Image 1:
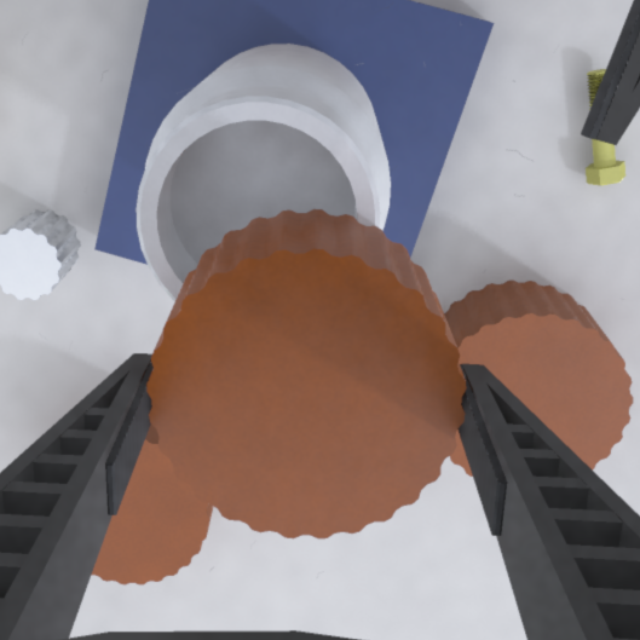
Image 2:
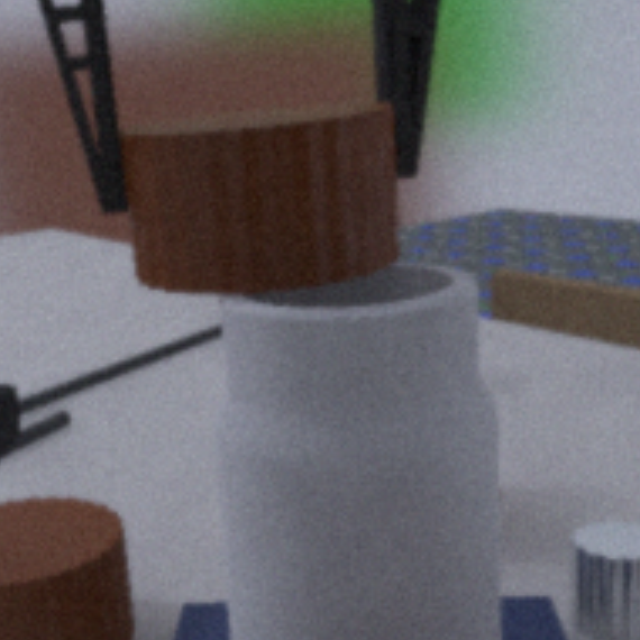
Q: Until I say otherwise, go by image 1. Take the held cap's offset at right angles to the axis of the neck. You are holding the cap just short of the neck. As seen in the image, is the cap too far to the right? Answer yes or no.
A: Yes

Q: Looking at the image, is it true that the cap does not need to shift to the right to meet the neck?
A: Yes

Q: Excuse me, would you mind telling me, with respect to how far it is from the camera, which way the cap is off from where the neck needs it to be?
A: Too far from the camera

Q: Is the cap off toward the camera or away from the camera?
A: away from the camera

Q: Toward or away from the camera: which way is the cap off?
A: Away from the camera
